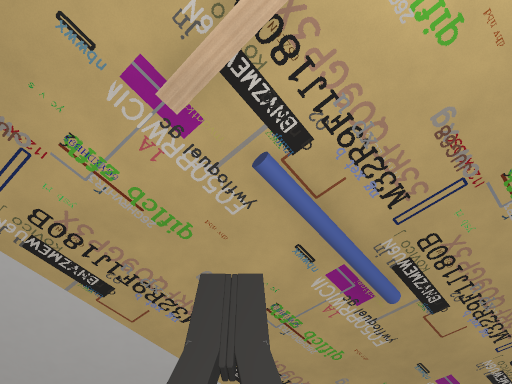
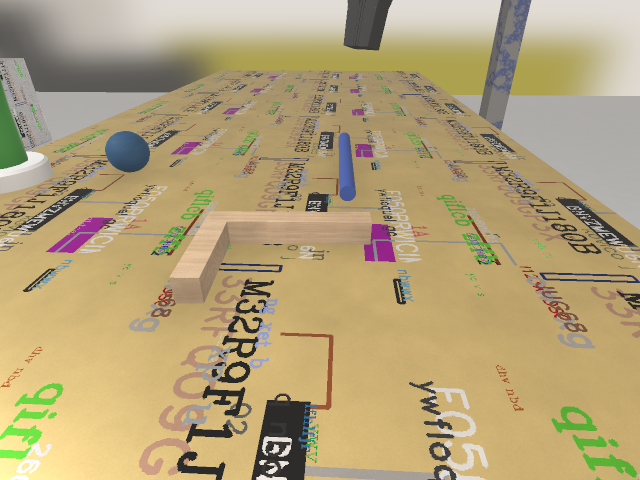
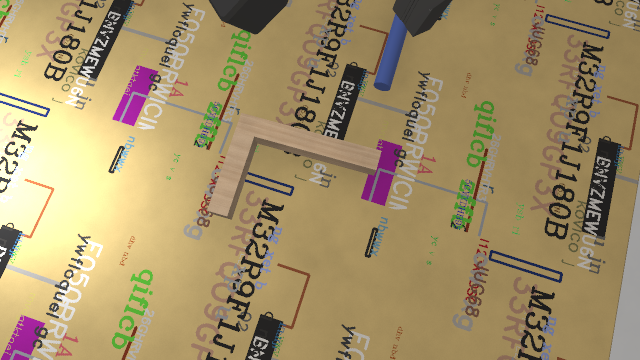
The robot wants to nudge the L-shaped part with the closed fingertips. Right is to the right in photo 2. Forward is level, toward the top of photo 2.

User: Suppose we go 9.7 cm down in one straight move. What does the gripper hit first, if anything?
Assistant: Nothing
